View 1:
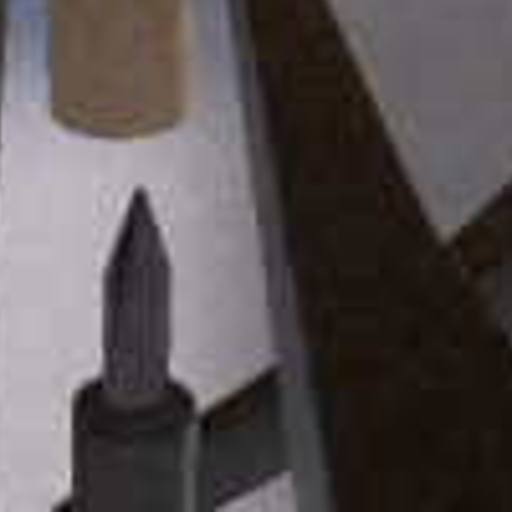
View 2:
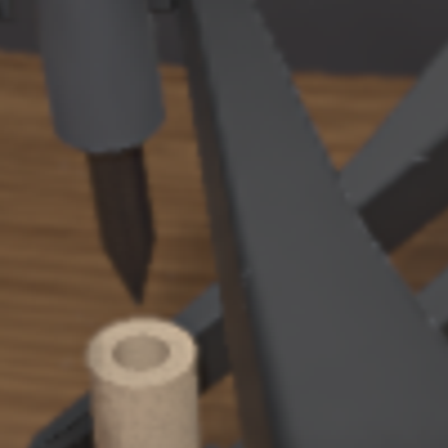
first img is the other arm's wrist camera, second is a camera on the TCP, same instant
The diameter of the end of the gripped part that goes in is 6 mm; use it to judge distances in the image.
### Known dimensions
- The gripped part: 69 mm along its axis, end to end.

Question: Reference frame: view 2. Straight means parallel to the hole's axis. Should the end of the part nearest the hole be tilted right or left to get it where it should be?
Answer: left
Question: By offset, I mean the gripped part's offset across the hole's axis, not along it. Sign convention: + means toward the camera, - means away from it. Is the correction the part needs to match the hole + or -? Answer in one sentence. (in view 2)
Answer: The correction is -.
